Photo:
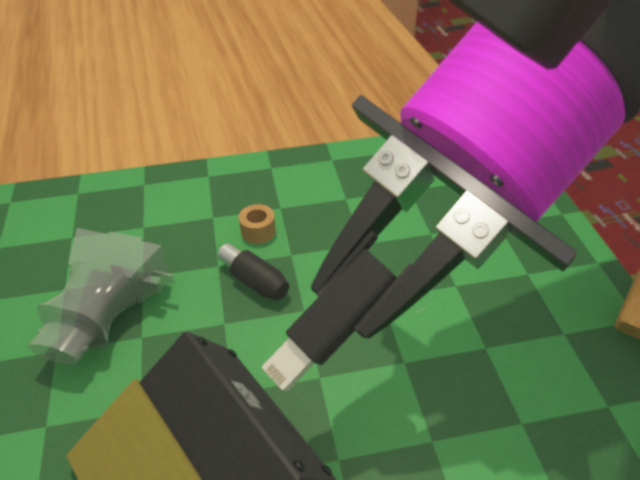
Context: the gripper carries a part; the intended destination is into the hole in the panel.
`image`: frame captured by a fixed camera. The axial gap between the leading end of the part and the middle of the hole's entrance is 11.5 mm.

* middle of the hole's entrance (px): (246,394)
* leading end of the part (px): (274,379)
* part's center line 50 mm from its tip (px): (369,279)
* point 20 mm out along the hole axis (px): (282,354)
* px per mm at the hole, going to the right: 2.7
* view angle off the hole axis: 75°
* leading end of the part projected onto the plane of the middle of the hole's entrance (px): (253,403)
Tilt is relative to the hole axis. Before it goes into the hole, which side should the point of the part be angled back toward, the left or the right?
It should be angled back toward the right.
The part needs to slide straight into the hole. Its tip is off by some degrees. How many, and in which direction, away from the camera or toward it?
3 degrees, toward the camera.
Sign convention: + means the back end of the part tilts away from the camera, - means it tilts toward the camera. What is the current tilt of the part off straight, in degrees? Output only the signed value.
+3
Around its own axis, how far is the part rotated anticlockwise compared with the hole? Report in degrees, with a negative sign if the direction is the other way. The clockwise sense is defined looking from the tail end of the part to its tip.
13
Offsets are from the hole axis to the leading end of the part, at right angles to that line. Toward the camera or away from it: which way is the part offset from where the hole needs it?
Toward
